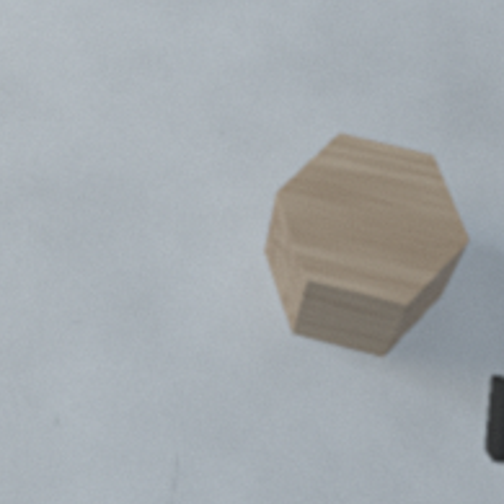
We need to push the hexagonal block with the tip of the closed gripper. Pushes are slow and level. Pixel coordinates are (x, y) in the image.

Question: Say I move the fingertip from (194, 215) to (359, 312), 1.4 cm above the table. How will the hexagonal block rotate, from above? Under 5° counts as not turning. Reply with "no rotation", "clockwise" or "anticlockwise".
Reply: anticlockwise
